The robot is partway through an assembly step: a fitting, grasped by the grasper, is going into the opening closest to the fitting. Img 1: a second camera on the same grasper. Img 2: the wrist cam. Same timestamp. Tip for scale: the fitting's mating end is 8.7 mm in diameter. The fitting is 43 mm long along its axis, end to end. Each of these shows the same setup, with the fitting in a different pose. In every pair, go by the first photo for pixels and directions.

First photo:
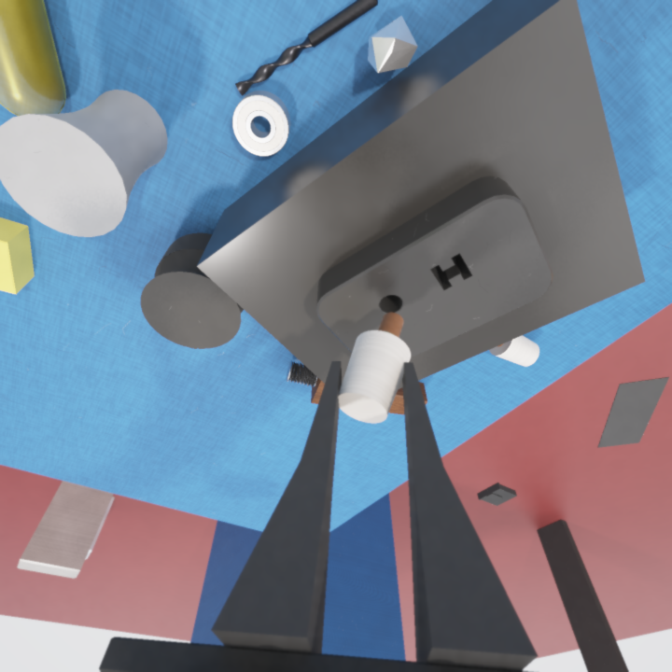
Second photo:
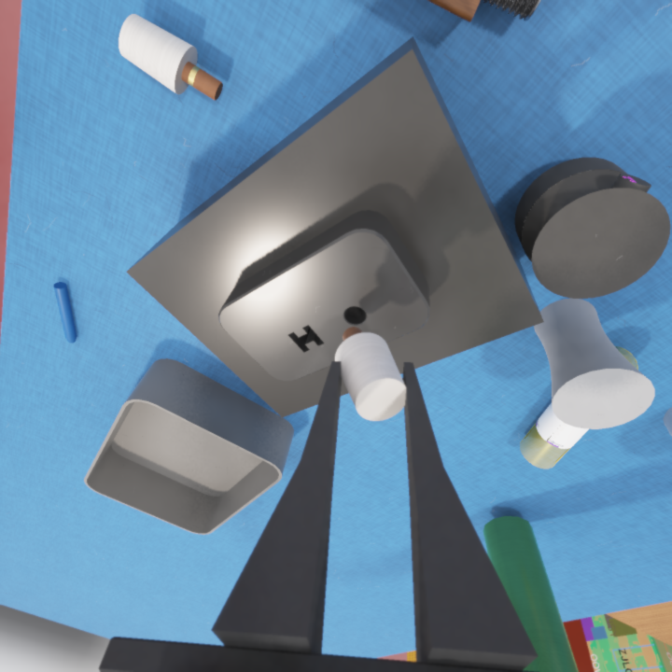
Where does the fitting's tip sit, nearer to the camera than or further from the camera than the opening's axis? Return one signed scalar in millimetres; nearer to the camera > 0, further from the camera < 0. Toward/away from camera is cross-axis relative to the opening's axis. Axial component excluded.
+1
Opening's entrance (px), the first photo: (391, 304)

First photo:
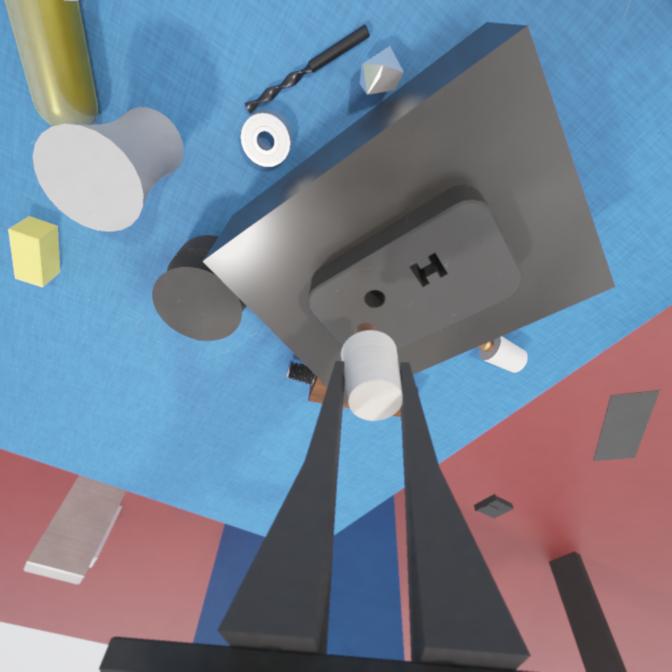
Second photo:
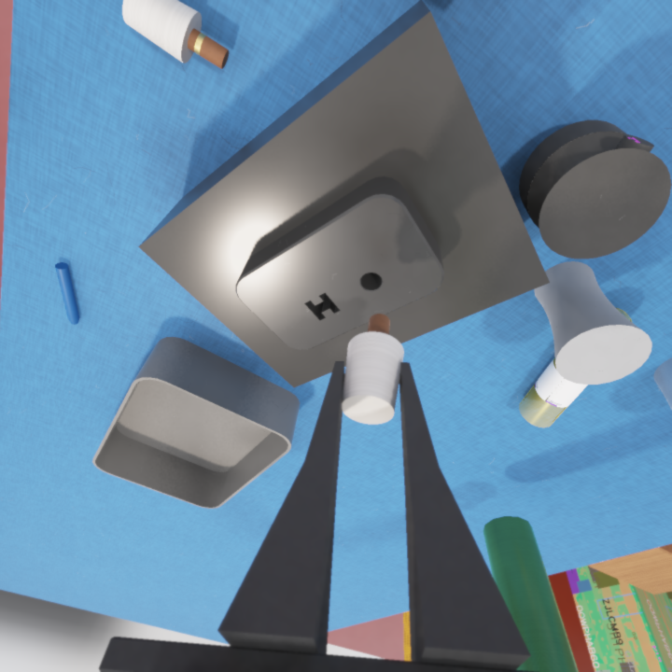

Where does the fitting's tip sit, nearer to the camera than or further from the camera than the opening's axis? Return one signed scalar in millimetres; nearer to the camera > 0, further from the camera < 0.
+1

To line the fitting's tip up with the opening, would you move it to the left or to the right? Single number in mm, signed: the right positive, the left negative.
+4
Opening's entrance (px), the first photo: (374, 299)

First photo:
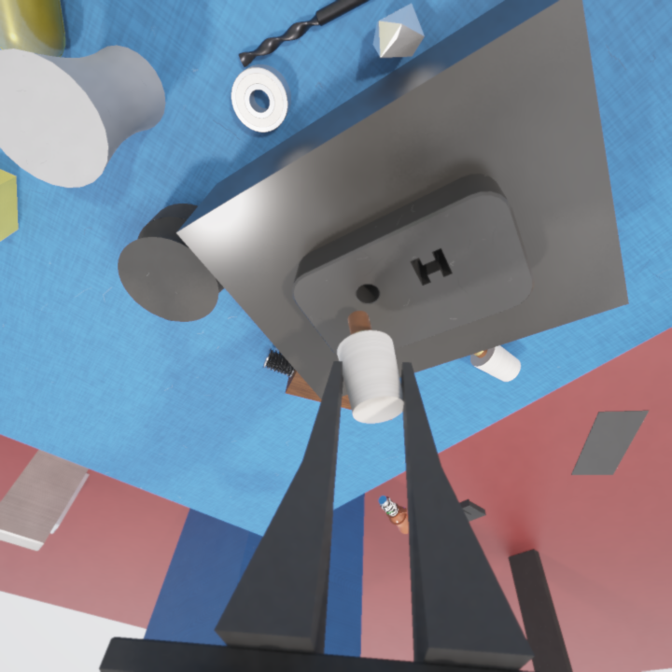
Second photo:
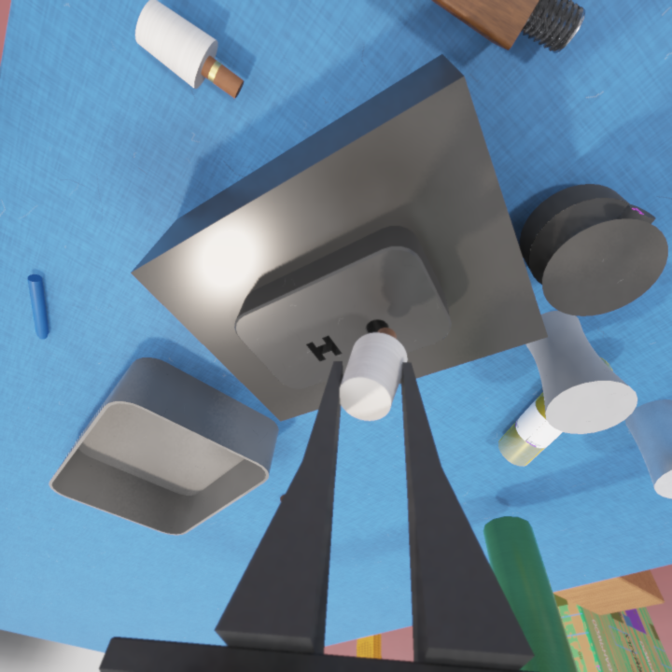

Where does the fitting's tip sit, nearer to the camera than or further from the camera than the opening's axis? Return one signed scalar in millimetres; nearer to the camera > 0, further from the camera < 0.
-5

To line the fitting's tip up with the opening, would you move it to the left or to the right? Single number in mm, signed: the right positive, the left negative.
+4
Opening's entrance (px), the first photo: (367, 294)
